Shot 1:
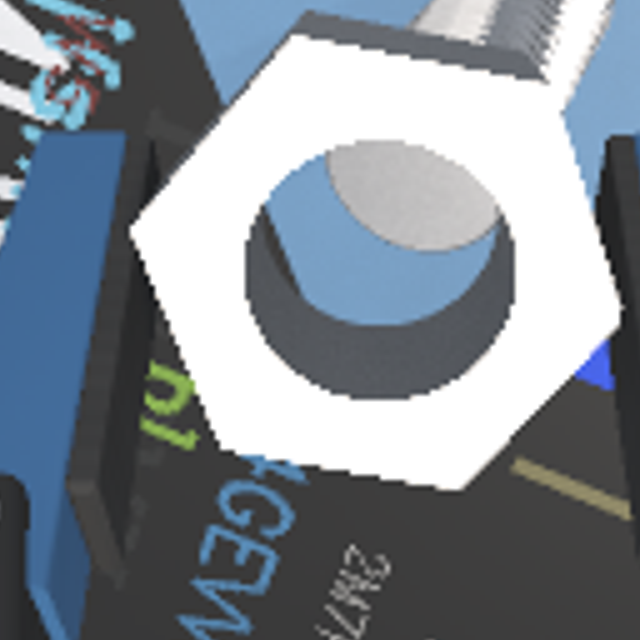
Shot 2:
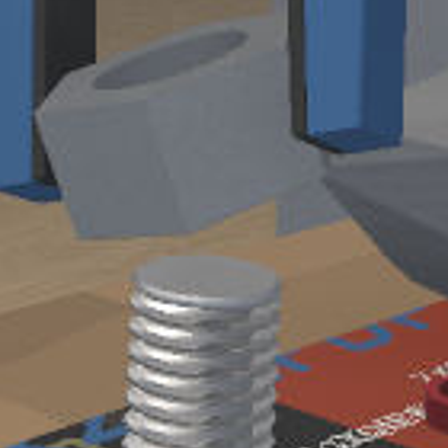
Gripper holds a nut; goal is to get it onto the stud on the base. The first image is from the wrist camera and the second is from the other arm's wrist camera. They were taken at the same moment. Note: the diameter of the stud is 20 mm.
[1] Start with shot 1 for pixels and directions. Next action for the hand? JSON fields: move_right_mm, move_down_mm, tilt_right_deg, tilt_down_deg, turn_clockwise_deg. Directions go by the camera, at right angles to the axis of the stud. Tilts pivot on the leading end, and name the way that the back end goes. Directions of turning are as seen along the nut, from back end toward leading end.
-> {"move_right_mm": 0.0, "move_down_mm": 0.1, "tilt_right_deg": -17, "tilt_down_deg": 11, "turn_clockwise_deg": 0}
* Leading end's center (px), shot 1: (380, 214)
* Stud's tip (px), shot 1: (418, 163)
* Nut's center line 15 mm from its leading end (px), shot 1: (380, 266)
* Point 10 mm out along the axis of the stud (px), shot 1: (386, 207)
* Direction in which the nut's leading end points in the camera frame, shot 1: [0.00, -0.28, 0.96]
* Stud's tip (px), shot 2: (207, 275)
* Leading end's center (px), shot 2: (211, 186)
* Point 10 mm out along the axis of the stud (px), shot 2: (211, 199)
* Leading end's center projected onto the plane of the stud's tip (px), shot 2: (206, 275)
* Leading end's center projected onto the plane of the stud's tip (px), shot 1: (418, 162)
